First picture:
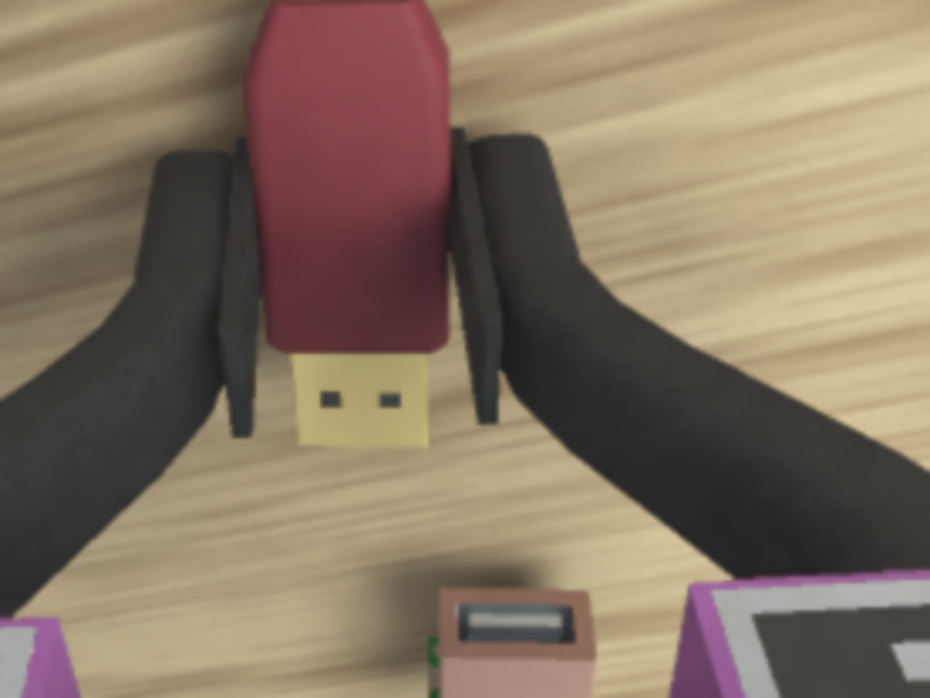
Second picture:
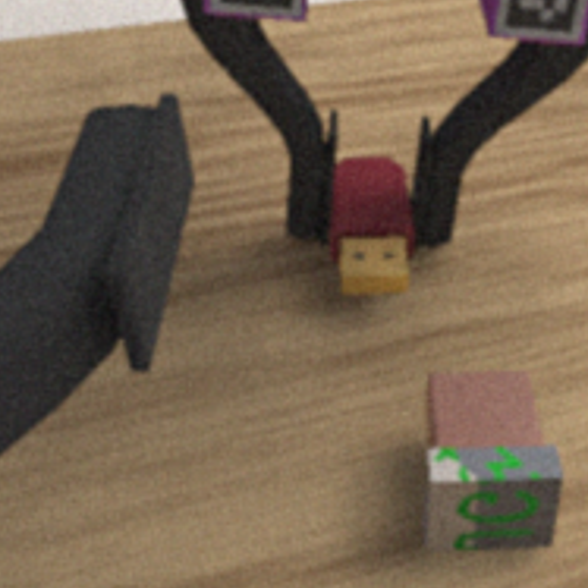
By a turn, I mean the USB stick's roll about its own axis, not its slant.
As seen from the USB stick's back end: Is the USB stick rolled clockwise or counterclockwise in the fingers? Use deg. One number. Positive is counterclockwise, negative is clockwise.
-5
